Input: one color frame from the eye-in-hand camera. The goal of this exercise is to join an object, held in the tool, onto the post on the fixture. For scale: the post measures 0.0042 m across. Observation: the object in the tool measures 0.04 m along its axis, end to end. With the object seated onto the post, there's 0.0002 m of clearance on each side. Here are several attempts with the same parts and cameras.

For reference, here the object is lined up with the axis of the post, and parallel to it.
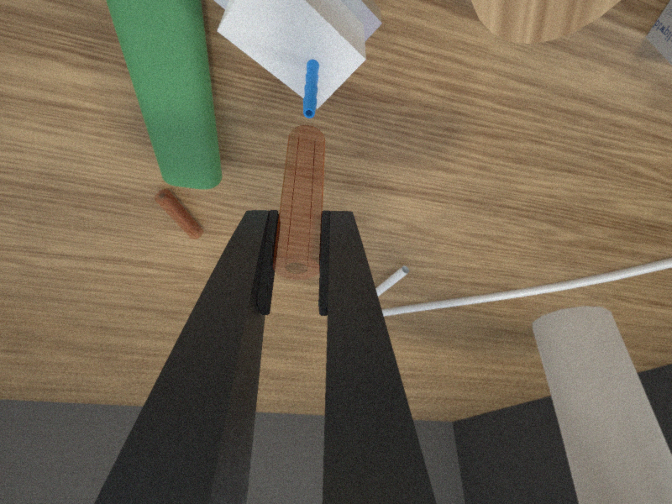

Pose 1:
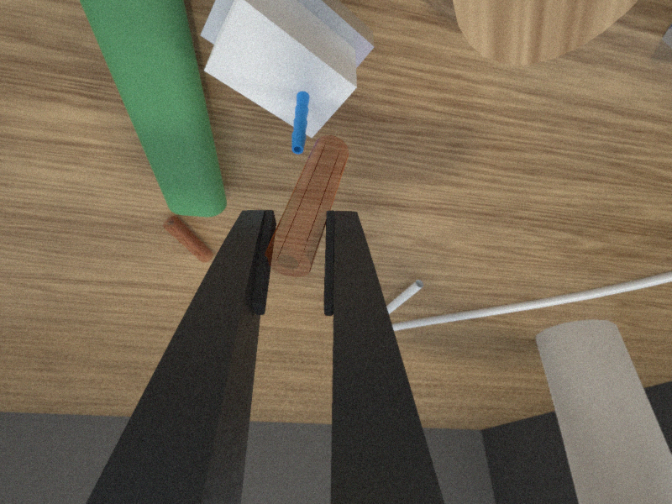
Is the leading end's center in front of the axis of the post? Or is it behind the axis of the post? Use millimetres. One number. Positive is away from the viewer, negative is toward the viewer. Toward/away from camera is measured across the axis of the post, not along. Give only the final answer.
-1.6
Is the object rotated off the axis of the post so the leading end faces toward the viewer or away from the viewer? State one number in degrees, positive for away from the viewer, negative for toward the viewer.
5
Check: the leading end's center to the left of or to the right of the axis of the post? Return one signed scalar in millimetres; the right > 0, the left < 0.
9.3

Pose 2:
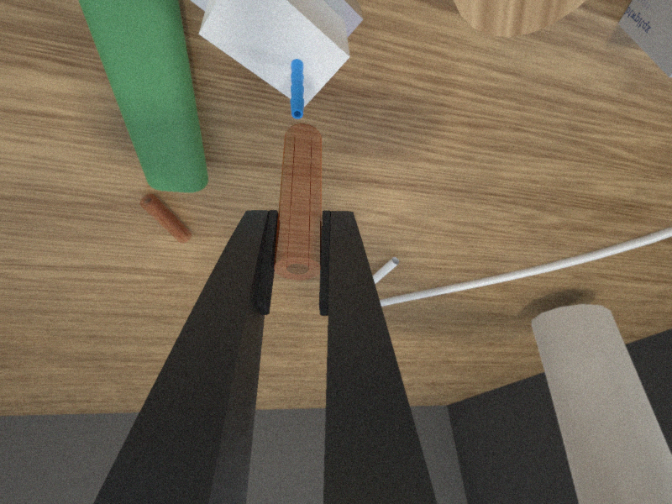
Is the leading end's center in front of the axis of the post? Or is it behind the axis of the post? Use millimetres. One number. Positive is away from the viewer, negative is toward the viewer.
-1.3
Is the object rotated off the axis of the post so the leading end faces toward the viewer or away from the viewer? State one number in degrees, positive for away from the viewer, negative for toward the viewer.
0
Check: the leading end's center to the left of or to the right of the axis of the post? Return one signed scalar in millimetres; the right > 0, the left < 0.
1.6

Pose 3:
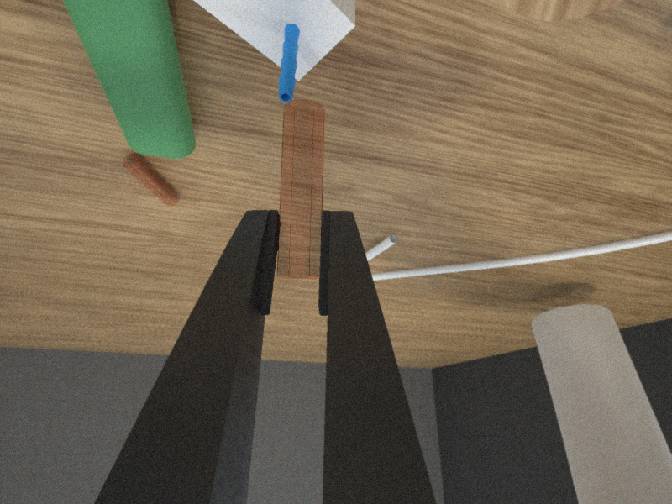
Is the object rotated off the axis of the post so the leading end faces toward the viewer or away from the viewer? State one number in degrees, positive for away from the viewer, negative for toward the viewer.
-16
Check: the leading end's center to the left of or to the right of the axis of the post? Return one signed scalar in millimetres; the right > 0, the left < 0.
4.7
